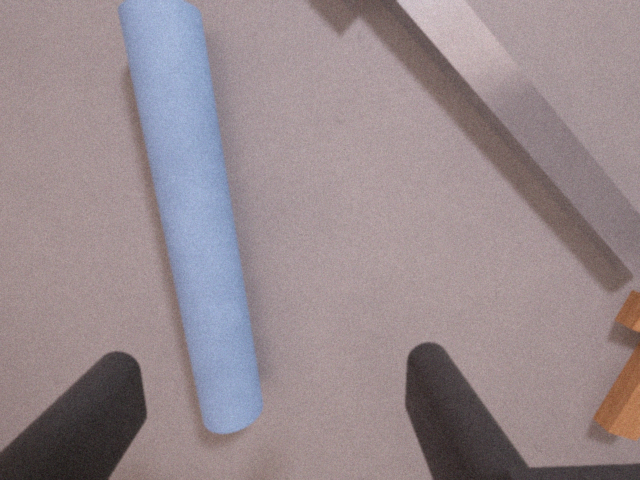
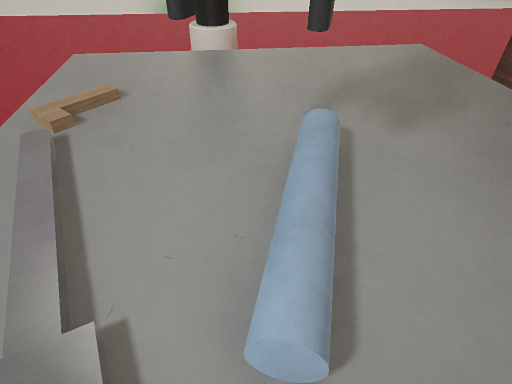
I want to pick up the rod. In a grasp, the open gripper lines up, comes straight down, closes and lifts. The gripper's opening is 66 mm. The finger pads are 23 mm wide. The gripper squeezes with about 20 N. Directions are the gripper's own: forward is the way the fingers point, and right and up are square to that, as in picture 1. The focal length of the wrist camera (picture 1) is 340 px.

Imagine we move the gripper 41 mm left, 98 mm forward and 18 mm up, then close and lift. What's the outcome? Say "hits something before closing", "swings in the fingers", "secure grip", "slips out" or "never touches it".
secure grip

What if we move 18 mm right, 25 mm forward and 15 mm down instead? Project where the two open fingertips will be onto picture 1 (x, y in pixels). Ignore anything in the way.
(241, 380) and (437, 374)

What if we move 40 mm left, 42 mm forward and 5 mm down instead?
(91, 330) and (269, 325)

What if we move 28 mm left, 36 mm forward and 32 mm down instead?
(127, 405) and (303, 399)

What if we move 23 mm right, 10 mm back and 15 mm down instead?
(233, 473) and (512, 462)

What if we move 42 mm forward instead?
(198, 316) and (375, 311)

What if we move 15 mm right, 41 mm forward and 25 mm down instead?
(243, 376) and (413, 371)

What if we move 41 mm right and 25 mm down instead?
(311, 465) and (551, 456)
